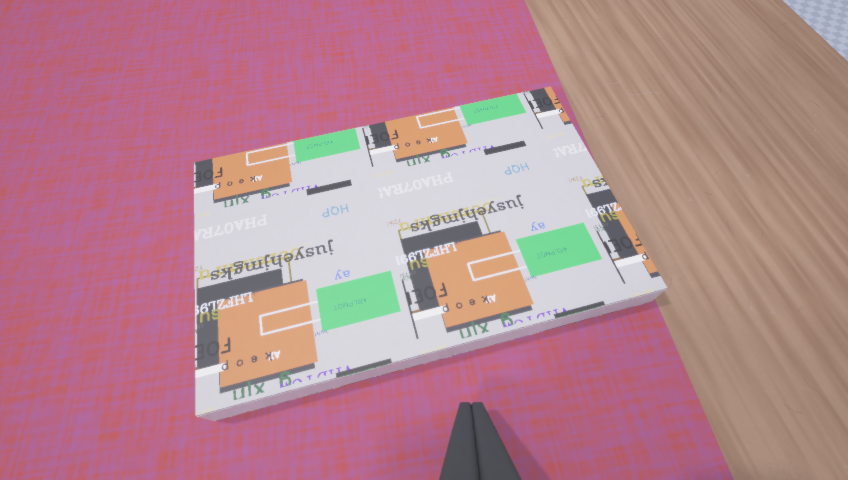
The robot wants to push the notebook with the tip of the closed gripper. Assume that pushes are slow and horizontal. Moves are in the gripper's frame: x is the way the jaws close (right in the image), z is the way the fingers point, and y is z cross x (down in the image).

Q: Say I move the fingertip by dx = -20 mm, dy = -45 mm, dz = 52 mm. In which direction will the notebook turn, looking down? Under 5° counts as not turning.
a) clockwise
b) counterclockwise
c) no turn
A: c

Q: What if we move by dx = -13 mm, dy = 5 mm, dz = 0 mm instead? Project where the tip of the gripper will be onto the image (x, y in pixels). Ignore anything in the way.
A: (424, 431)
